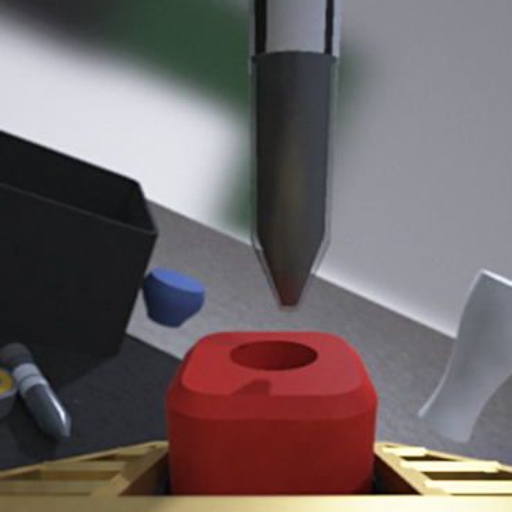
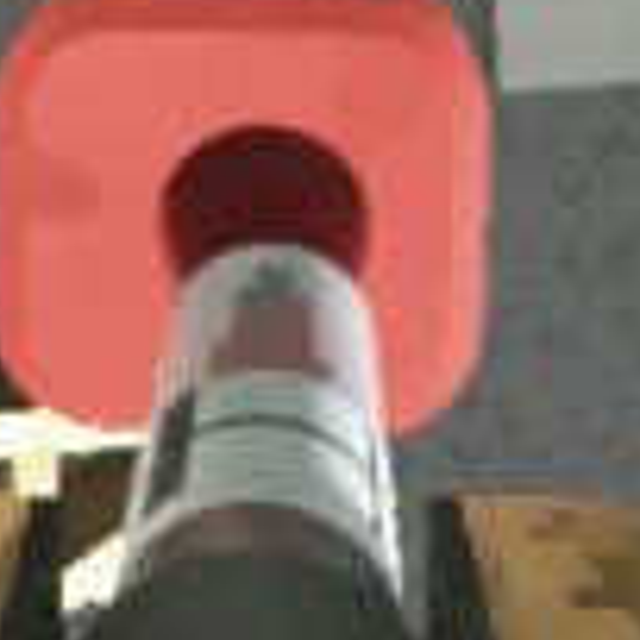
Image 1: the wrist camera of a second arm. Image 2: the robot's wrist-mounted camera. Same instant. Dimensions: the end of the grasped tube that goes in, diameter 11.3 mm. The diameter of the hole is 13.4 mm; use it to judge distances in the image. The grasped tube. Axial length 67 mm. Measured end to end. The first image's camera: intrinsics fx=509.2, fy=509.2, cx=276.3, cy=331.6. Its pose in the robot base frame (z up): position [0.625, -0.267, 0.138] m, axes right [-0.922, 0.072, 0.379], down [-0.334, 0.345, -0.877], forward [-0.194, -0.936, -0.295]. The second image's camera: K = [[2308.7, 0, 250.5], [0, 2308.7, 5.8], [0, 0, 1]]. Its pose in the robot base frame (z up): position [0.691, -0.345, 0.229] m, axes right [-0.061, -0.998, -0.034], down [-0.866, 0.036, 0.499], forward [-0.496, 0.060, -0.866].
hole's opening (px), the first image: (273, 354)
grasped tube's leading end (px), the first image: (289, 309)
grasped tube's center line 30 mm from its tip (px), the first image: (293, 85)
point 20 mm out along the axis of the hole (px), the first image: (274, 218)
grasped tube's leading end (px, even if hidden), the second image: (273, 295)
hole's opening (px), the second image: (262, 230)
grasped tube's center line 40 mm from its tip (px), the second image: (259, 551)
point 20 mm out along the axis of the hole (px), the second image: (262, 319)
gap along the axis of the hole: 7 mm
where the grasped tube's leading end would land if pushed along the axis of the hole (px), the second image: (272, 266)
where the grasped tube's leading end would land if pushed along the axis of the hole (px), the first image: (288, 352)
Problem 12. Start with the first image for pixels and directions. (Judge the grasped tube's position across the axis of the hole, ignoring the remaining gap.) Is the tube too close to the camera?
No.
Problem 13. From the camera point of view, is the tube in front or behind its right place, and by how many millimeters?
Behind, 1 mm
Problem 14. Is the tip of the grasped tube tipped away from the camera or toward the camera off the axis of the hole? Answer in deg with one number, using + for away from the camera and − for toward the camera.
1
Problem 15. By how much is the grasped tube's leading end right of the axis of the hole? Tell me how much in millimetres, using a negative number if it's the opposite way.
2
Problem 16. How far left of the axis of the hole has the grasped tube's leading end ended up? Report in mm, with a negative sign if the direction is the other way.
-2
